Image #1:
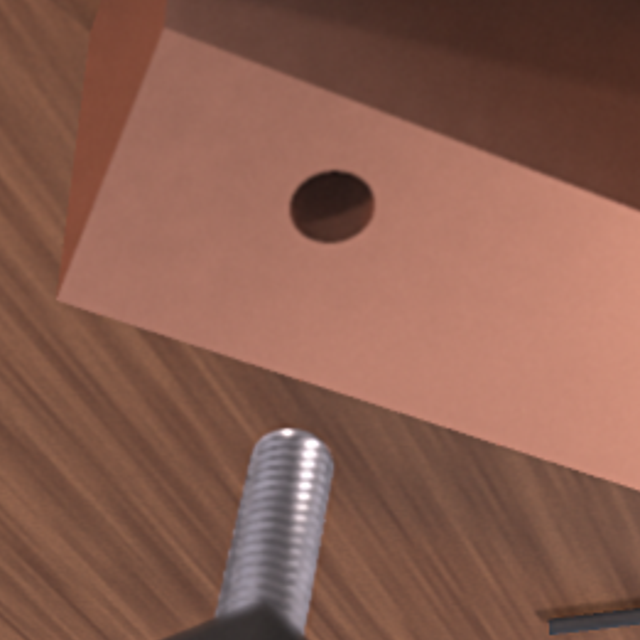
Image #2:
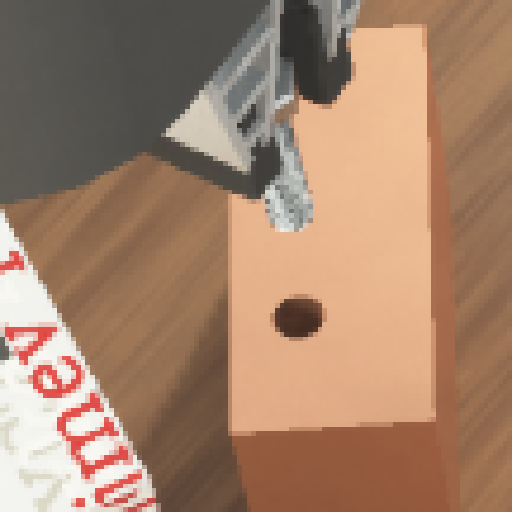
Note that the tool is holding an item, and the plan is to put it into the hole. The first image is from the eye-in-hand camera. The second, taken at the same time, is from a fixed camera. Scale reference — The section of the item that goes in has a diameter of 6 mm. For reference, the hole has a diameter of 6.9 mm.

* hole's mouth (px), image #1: [332, 207]
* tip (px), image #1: [292, 458]
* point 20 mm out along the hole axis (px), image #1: [335, 387]
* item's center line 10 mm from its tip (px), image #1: [272, 559]
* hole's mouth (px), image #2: [299, 317]
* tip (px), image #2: [291, 213]
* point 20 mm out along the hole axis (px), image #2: [280, 227]
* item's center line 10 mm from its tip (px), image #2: [281, 176]
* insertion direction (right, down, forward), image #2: [0.02, 0.53, 0.85]
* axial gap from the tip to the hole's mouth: 26.1 mm
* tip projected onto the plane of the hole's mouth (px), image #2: [315, 331]
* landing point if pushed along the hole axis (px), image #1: [293, 218]
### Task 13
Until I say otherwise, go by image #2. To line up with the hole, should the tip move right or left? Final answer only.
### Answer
left
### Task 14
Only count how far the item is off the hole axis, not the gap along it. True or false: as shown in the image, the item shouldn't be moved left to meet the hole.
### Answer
False
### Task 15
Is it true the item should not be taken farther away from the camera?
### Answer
No
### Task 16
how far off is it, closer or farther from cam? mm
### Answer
closer, 2.7 mm
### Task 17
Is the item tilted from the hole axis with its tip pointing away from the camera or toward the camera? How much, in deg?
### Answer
away, 8.7°
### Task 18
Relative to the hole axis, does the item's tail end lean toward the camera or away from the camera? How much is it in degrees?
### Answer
toward, 8.7°
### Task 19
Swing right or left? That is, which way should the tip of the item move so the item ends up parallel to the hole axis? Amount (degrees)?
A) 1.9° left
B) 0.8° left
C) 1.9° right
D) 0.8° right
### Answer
A
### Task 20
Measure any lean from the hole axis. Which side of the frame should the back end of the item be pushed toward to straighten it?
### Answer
Right
